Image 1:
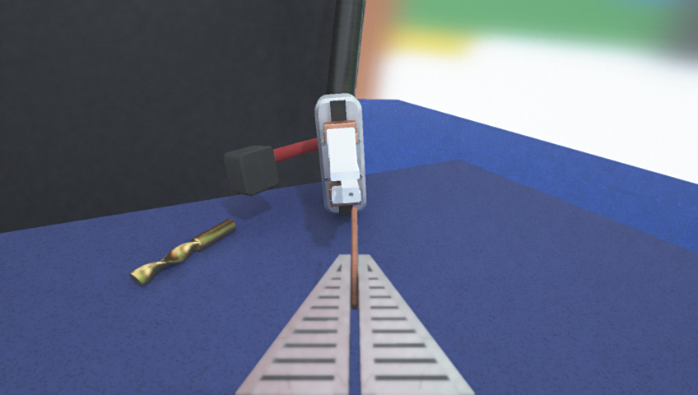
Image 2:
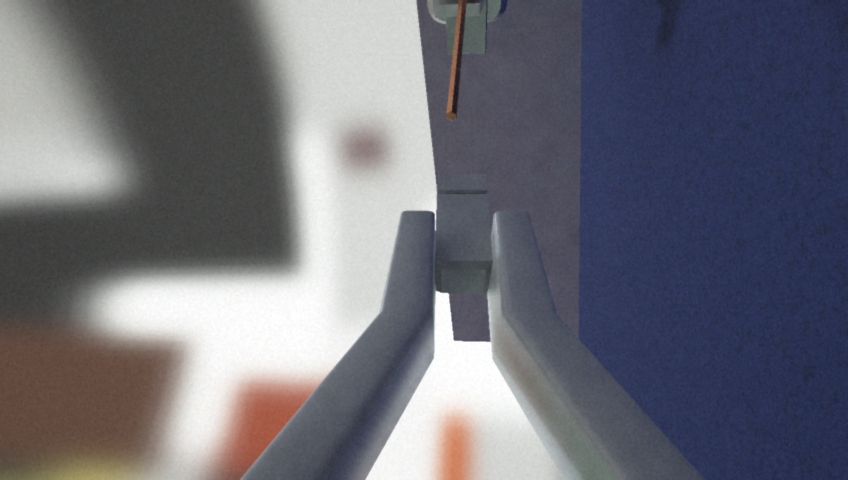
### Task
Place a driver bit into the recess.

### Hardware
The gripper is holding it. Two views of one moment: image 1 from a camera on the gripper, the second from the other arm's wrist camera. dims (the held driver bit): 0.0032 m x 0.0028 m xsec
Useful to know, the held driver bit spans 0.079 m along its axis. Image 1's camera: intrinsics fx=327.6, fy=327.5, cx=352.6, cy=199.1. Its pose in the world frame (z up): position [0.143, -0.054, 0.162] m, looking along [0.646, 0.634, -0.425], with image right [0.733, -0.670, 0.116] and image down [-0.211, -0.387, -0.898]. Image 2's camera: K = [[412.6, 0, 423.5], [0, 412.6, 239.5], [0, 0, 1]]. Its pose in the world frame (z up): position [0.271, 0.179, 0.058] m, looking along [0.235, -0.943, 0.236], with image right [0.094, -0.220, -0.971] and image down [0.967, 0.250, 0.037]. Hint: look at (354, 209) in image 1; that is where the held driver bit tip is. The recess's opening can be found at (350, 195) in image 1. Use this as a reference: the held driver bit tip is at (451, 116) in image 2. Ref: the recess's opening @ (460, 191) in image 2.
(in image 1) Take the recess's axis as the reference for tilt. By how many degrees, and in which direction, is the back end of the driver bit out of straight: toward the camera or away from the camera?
4°, away from the camera
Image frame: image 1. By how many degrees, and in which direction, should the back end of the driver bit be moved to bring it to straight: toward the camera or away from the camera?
4°, toward the camera
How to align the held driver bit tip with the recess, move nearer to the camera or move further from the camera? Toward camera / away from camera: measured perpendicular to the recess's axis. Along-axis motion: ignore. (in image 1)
Further
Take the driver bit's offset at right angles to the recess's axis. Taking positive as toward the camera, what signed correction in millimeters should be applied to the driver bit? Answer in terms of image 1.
-1.9 mm
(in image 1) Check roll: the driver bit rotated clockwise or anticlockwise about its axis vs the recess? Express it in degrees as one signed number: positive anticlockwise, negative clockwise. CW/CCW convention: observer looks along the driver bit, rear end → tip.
0
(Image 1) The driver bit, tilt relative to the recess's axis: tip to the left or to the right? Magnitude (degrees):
Right, 5 degrees
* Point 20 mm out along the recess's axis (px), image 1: (352, 206)
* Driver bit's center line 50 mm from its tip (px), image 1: (354, 260)
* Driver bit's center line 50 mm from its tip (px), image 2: (461, 15)
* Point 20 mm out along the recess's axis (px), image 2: (459, 135)
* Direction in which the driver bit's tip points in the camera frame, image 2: [-0.10, 0.84, -0.54]
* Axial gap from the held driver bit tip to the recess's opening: 28.5 mm
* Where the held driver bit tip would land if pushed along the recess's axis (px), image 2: (452, 193)
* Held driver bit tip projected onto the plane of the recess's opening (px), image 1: (351, 192)
